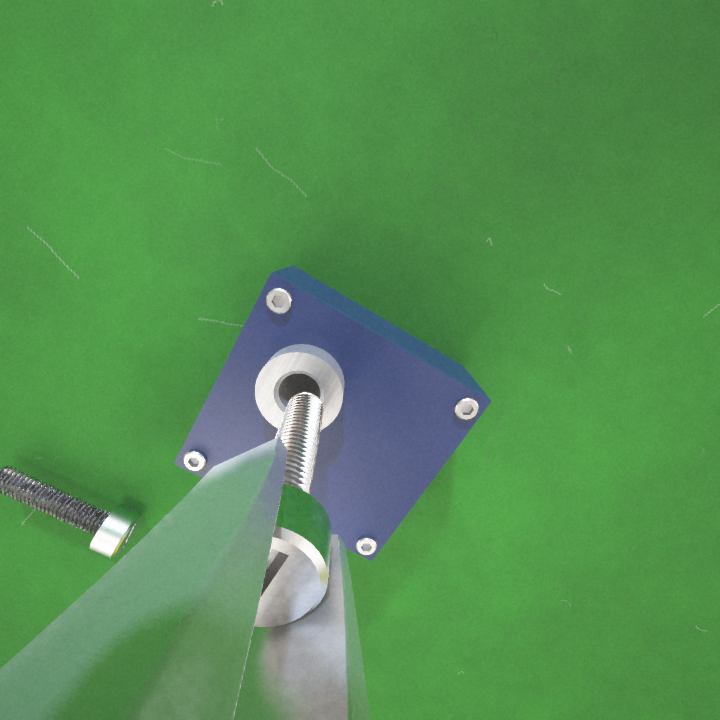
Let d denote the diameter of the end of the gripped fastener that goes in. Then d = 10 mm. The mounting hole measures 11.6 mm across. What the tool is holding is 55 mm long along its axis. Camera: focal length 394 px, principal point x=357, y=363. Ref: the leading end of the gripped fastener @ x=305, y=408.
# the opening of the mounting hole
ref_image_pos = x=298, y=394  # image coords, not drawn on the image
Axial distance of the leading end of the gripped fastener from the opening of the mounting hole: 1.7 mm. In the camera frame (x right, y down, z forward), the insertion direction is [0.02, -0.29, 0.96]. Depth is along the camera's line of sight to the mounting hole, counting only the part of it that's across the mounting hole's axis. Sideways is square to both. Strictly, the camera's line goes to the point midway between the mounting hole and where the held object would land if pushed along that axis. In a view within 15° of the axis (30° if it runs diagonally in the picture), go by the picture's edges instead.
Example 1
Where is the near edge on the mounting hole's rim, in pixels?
x=305, y=376

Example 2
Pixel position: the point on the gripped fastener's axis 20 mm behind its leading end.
x=295, y=447

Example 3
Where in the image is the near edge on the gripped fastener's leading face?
x=311, y=392

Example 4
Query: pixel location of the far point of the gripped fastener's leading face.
x=299, y=422

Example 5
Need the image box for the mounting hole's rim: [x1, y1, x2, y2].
[277, 374, 319, 414]

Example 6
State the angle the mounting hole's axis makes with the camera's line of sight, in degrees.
23.4

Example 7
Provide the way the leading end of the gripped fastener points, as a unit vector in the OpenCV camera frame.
[-0.01, -0.34, 0.94]

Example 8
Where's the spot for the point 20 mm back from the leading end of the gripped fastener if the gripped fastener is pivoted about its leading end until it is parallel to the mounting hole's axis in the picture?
x=293, y=444

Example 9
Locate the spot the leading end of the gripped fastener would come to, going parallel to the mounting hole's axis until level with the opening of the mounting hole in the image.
x=306, y=405

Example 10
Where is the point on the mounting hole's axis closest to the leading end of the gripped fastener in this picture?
x=297, y=396

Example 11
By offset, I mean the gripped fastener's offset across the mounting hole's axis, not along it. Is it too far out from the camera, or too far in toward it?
Too far out from the camera, 2.2 mm.

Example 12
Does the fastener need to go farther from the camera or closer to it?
Closer to the camera, by 2.2 mm.

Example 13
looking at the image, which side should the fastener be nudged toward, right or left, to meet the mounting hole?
left

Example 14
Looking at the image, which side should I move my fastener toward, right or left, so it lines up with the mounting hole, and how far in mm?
Left, 3.0 mm

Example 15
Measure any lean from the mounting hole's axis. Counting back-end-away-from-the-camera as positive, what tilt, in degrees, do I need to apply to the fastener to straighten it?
-2.0 degrees

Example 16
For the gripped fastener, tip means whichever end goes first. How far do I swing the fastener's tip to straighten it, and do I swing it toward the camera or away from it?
2.0°, away from the camera
